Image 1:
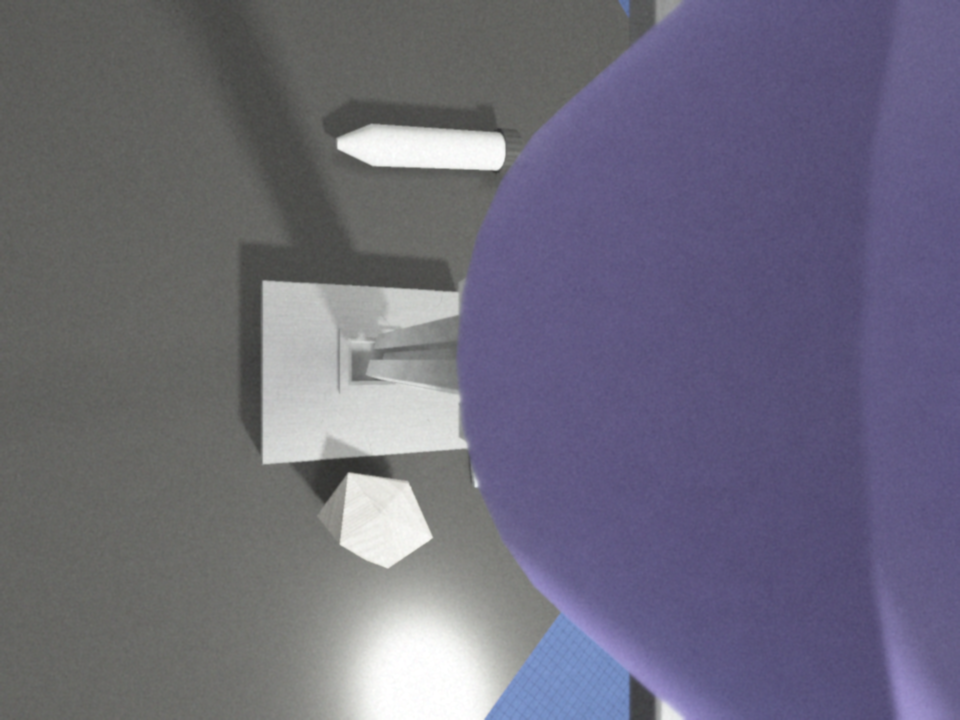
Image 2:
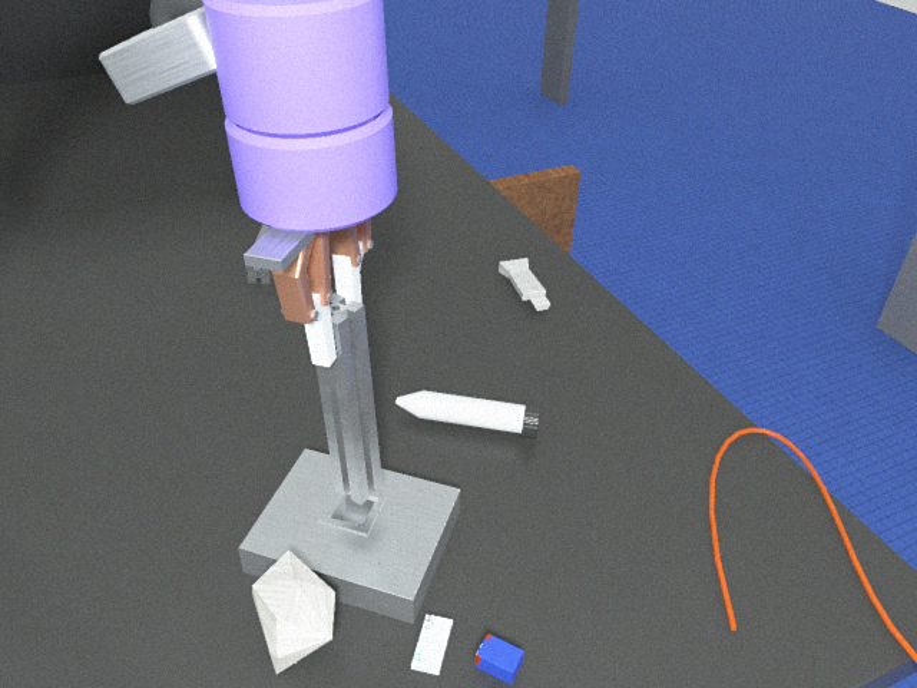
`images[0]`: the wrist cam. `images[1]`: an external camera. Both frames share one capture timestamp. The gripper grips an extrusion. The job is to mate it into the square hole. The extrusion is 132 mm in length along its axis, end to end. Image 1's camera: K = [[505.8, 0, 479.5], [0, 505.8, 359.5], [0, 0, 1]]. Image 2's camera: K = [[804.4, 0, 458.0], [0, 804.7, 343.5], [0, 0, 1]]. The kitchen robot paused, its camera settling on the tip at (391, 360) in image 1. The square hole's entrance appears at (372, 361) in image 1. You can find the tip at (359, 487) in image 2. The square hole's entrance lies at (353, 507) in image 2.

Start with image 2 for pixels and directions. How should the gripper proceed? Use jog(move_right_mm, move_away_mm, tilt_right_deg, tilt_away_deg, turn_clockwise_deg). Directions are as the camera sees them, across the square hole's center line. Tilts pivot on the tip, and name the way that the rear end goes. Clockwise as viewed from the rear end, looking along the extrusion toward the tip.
jog(-4.5, 2.2, 2, 0, -17)
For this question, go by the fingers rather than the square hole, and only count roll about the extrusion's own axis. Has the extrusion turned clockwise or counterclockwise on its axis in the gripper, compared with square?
clockwise
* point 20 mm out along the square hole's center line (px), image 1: (381, 360)
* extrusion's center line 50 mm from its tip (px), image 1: (419, 360)
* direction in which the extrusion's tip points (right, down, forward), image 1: [-0.38, 0.00, 0.93]
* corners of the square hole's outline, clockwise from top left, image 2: (344, 491), (374, 499), (361, 523), (330, 515)
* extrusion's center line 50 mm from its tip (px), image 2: (351, 426)
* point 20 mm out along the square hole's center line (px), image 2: (351, 484)
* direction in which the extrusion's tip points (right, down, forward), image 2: [0.01, 0.79, 0.61]
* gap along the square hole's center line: 19.3 mm
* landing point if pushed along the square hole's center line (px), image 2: (360, 509)
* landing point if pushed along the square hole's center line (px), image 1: (382, 361)
